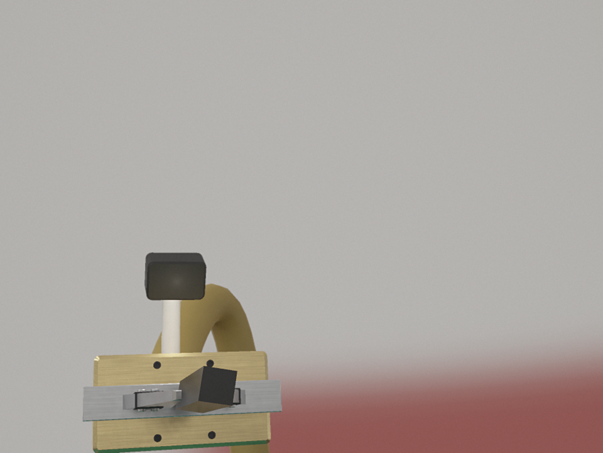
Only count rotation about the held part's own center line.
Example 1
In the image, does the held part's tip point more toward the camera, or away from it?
toward
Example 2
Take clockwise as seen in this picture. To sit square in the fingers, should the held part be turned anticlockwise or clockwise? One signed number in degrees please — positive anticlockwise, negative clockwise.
10.3
